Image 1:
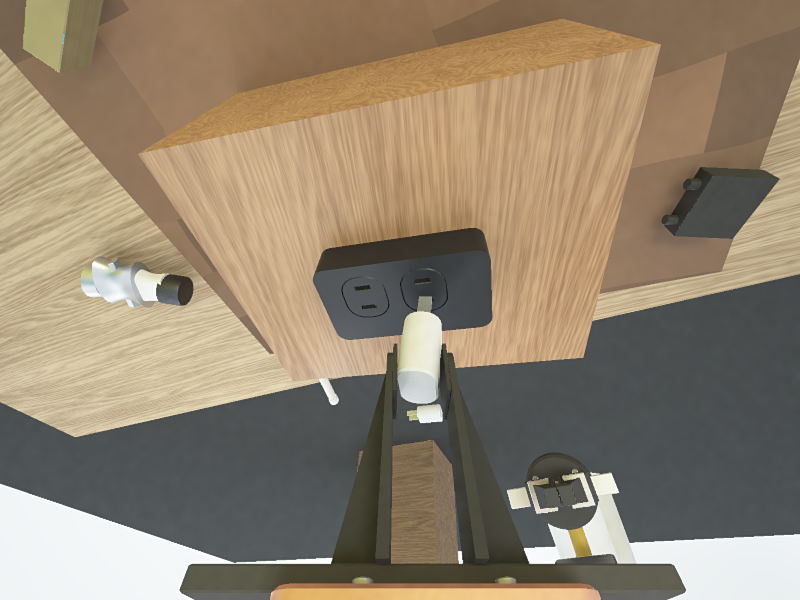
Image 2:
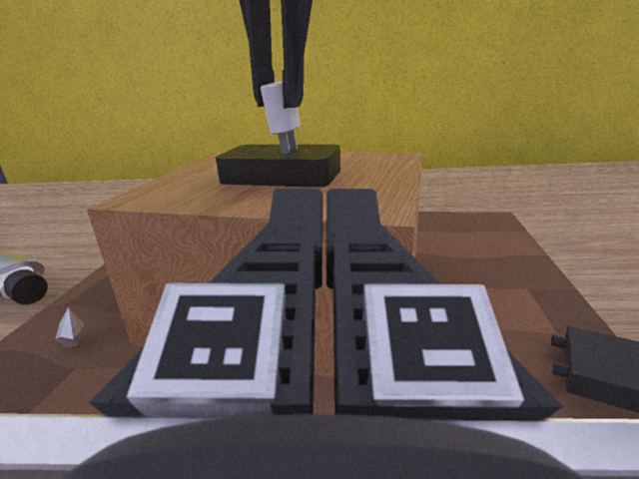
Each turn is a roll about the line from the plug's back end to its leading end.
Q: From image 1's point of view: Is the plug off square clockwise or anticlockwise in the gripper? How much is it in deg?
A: 7° anticlockwise
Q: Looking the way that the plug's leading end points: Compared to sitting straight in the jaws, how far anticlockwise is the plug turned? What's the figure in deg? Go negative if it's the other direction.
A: 7
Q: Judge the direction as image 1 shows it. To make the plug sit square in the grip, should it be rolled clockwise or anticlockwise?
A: clockwise
